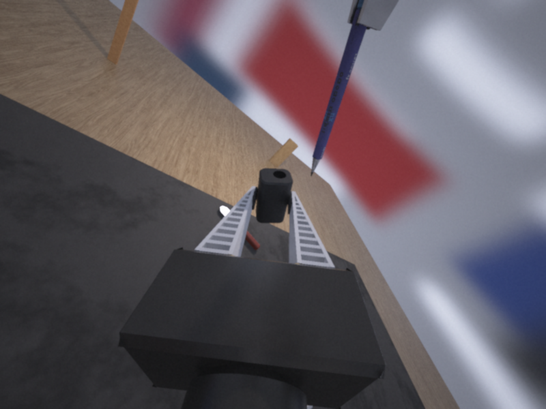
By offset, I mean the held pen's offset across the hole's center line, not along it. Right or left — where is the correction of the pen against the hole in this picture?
Left
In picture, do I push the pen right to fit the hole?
No
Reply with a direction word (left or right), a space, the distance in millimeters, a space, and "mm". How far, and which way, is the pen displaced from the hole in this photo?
right 29.0 mm
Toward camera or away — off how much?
8.7 mm away from the camera.
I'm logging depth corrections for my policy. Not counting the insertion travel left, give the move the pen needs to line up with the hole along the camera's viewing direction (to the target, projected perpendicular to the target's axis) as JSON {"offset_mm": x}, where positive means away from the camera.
{"offset_mm": -8.7}
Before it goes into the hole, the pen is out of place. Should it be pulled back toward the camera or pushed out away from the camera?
Pulled back
